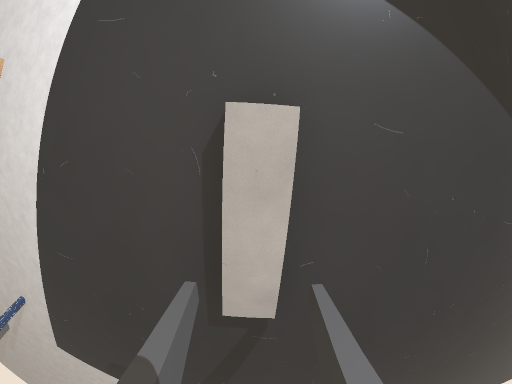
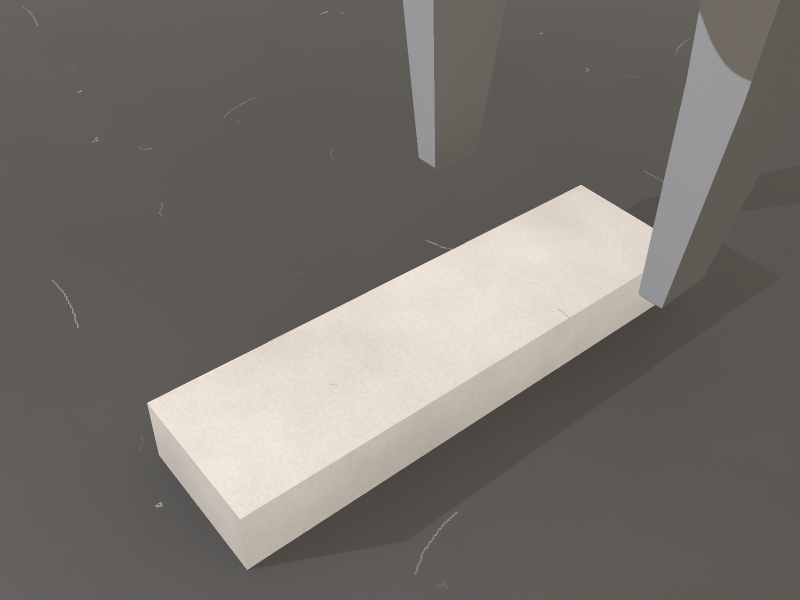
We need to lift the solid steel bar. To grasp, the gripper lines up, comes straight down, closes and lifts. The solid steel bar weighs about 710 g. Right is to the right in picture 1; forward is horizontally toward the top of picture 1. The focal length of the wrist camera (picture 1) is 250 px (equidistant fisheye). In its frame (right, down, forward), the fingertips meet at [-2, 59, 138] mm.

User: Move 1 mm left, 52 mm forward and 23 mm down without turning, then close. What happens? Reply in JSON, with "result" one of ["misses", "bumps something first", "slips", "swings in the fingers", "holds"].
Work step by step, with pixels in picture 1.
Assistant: Open fingertips: [195, 194] and [308, 197]
Their height above the table: 8 mm
Way in: clear.
The fingers overlap it by 10 mm from their tips.
Width at the pads: 36 mm
Once gripped, the pads press on it head-on.
Weight: about 710 g
Center of mass: [254, 225], 18 mm horizontally from the middle of where it's gripped
The pads can hold that.
Answer: {"result": "holds"}

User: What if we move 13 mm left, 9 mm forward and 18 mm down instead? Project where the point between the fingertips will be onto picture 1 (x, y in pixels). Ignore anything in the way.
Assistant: [232, 263]

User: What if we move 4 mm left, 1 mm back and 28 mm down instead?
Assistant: [247, 268]
